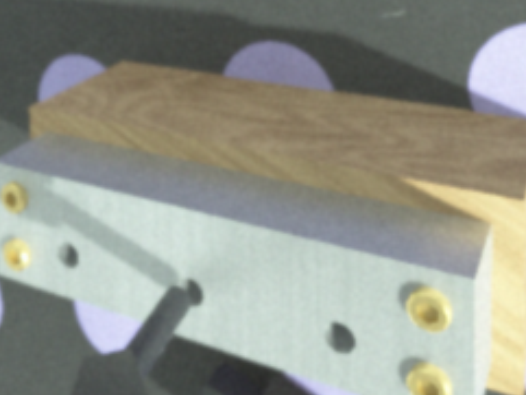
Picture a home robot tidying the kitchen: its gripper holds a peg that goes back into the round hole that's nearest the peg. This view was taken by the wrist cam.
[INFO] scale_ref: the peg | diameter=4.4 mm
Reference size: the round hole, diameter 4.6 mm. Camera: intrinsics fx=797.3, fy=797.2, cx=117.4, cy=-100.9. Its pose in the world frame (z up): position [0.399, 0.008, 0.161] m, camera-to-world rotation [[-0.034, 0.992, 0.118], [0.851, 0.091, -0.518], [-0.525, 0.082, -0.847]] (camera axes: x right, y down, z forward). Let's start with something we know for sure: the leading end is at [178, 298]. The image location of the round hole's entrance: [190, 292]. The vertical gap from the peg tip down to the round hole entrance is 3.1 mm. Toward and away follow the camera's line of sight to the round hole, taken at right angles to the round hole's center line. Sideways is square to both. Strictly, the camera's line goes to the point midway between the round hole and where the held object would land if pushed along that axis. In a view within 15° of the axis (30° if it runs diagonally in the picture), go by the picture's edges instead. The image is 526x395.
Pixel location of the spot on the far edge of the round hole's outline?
[182, 301]
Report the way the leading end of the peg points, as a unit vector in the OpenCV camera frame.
[0.43, -0.07, 0.90]
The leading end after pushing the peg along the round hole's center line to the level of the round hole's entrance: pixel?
[187, 288]
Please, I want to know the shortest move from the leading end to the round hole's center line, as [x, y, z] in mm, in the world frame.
[0.5, 0.5, 0.0]
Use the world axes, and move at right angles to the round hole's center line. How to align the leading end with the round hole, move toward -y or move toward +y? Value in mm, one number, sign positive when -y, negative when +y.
-0.5
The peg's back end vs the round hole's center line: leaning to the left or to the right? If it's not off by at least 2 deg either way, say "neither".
Right
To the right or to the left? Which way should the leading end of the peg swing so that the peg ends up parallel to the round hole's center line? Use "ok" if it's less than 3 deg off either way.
Right
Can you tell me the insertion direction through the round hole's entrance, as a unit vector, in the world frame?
[0.00, 0.00, -1.00]
